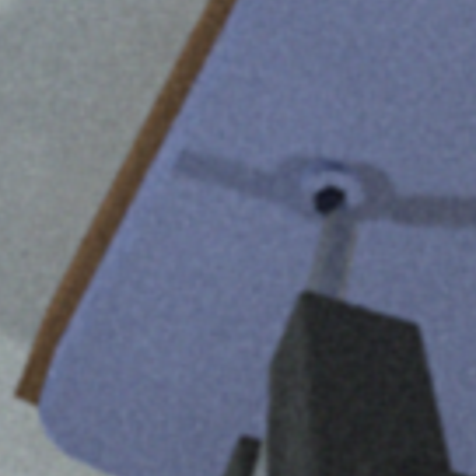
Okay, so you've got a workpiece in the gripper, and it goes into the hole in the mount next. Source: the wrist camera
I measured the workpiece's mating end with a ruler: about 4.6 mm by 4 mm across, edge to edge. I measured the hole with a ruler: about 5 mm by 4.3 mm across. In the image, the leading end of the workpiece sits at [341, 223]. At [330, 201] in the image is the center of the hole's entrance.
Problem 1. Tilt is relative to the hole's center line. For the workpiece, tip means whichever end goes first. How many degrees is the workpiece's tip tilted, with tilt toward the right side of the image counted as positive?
6°
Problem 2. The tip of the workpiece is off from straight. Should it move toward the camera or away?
toward
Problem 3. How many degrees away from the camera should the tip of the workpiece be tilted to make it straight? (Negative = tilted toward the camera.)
-9°
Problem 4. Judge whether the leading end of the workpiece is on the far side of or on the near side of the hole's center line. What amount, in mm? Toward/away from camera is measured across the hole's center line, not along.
2.0 mm to the far side
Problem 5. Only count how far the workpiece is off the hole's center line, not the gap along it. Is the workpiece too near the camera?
No
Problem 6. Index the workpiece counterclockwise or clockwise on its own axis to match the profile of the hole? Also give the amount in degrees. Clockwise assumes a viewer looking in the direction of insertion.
7 degrees clockwise
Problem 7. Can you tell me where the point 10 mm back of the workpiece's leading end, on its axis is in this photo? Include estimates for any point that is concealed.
[334, 255]
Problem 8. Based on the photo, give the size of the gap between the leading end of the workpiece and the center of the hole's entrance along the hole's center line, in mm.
2.1
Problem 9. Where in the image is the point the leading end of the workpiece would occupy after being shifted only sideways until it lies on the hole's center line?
[330, 209]
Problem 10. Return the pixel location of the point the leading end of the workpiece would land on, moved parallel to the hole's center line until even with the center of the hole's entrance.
[341, 214]
